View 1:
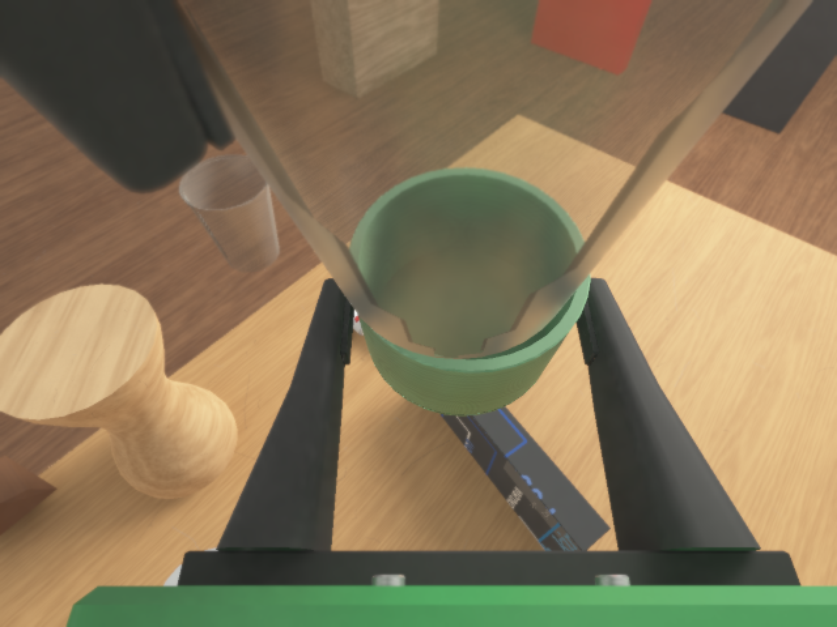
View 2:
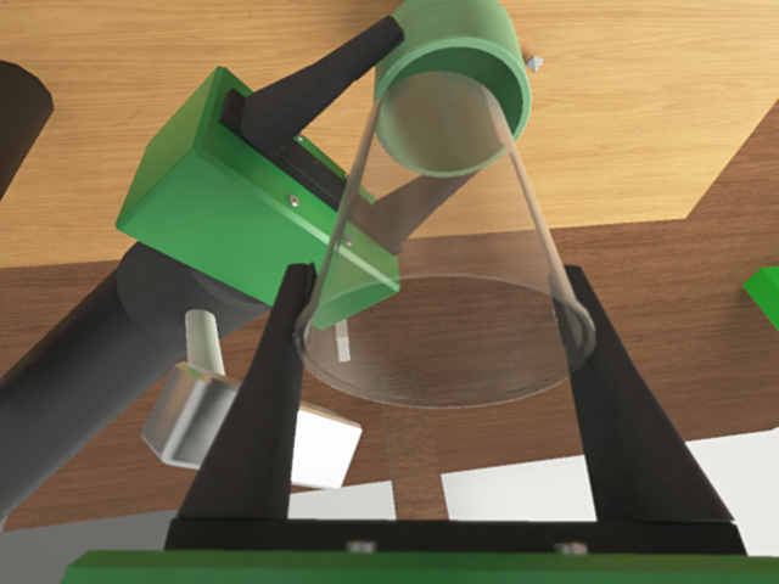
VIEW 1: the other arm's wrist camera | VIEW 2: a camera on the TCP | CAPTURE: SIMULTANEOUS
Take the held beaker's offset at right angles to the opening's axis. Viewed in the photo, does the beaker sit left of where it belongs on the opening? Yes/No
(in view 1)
Yes

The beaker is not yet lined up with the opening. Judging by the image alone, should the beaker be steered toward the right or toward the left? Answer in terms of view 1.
Toward the right

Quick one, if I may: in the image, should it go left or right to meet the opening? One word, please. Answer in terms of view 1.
right

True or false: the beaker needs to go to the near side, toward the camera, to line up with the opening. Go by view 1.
False

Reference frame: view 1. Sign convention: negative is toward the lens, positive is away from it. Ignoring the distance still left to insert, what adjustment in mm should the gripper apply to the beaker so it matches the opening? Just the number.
6

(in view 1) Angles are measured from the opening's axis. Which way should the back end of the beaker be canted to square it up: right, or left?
It should be canted right.

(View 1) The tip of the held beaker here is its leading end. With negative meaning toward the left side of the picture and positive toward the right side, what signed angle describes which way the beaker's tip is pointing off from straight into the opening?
+2°
